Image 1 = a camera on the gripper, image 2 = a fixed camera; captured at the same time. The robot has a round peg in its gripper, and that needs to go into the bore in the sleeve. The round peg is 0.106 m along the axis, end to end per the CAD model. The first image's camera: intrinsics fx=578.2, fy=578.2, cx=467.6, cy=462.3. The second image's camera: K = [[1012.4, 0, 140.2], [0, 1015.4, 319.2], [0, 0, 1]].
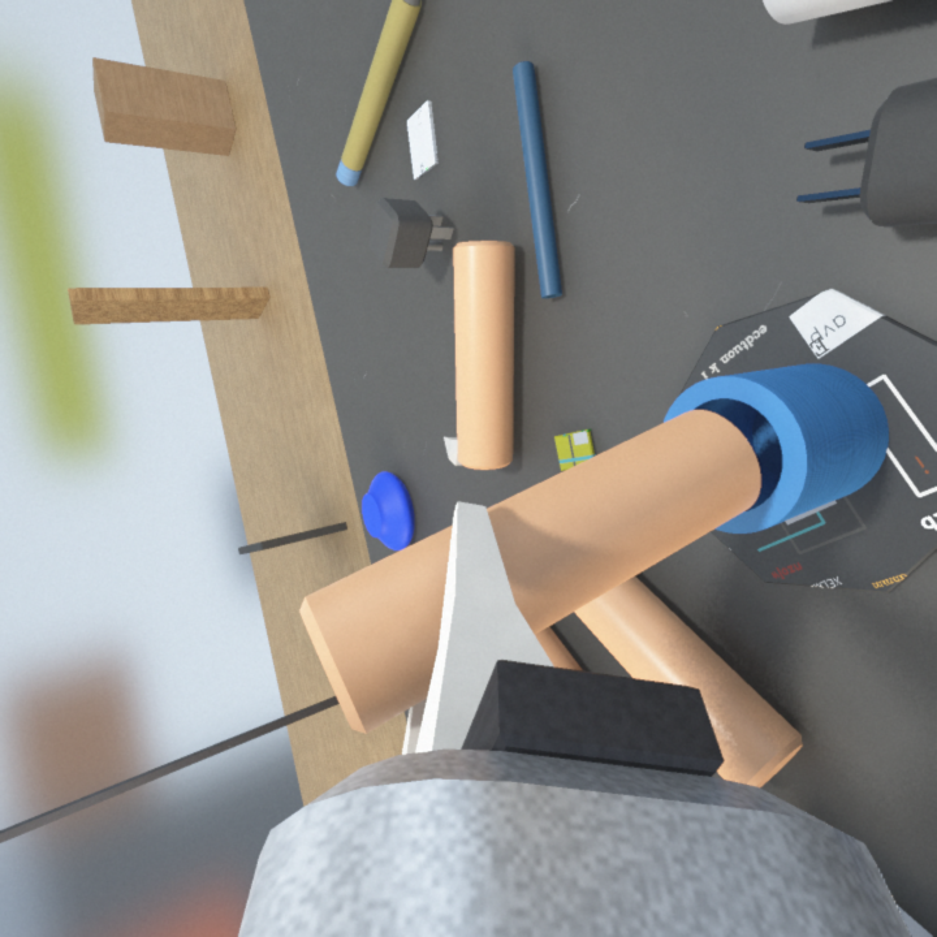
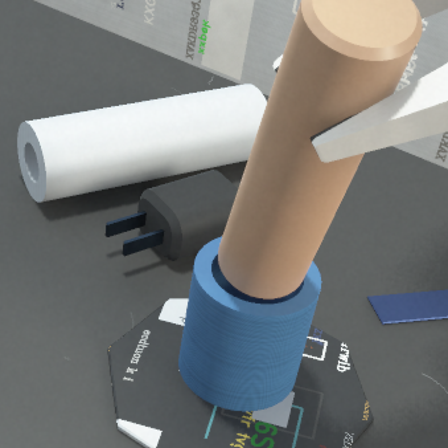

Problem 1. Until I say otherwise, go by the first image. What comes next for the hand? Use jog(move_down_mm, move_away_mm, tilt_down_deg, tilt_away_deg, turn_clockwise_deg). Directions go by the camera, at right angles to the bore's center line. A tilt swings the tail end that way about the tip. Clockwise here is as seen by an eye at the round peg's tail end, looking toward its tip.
jog(-0.3, 0.2, -10, -14, 0)
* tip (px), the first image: (717, 459)
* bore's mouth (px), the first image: (724, 456)
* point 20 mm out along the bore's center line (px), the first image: (676, 469)
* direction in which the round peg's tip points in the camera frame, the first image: [0.86, -0.39, 0.33]
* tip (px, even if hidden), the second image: (260, 263)
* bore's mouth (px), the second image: (257, 272)
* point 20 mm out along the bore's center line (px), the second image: (268, 222)
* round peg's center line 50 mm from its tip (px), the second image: (301, 164)
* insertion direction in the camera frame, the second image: [-0.09, 0.73, 0.67]
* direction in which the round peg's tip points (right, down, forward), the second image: [-0.12, 0.50, 0.86]
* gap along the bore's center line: 3.8 mm
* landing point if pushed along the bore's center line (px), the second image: (258, 272)
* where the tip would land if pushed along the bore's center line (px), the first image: (725, 456)
